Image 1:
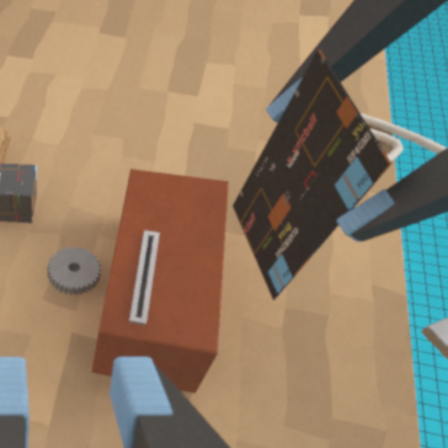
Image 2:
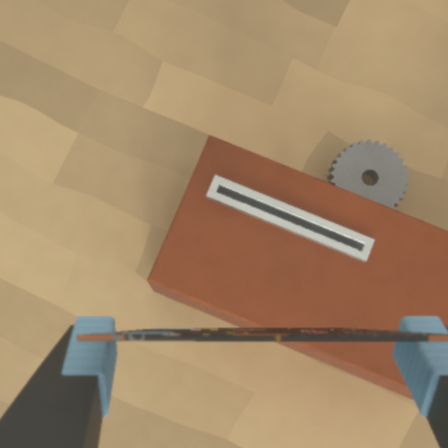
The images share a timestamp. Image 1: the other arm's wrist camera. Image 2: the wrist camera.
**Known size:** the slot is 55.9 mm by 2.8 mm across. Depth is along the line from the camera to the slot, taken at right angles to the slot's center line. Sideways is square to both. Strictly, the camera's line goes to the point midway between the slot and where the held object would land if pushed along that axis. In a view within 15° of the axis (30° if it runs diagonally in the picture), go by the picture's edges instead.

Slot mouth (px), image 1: (145, 274)
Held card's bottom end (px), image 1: (252, 250)
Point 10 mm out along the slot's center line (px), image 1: (148, 262)
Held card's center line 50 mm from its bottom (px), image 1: (301, 177)
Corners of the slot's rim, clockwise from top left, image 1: (148, 234), (153, 235), (141, 317), (135, 316)
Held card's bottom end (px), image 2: (249, 329)
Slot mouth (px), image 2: (290, 217)
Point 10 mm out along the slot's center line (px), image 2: (295, 211)
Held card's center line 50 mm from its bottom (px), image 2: (256, 333)
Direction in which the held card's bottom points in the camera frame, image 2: [0.09, 0.08, 0.99]
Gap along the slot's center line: 33.2 mm
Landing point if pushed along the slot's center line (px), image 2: (238, 331)
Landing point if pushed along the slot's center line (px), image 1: (231, 291)
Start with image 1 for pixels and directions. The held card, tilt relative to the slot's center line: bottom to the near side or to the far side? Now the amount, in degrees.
Far side, 3.2°
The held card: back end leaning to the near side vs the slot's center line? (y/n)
Yes
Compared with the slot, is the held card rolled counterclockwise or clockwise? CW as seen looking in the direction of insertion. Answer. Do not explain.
Counterclockwise
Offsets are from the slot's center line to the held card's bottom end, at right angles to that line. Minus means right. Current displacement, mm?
-44.0 mm
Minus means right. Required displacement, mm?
44.0 mm
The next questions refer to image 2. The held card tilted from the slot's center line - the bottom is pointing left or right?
Right
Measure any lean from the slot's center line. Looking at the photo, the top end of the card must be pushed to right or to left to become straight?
right
